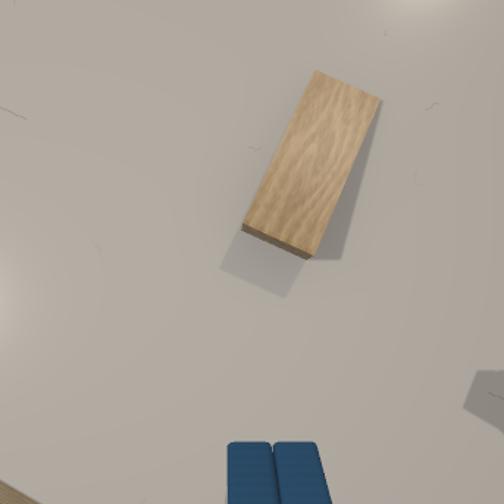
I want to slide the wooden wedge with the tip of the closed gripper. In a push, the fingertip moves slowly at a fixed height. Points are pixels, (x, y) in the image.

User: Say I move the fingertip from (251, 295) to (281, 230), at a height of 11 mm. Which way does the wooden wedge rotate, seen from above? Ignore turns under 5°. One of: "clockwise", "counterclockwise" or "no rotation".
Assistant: no rotation
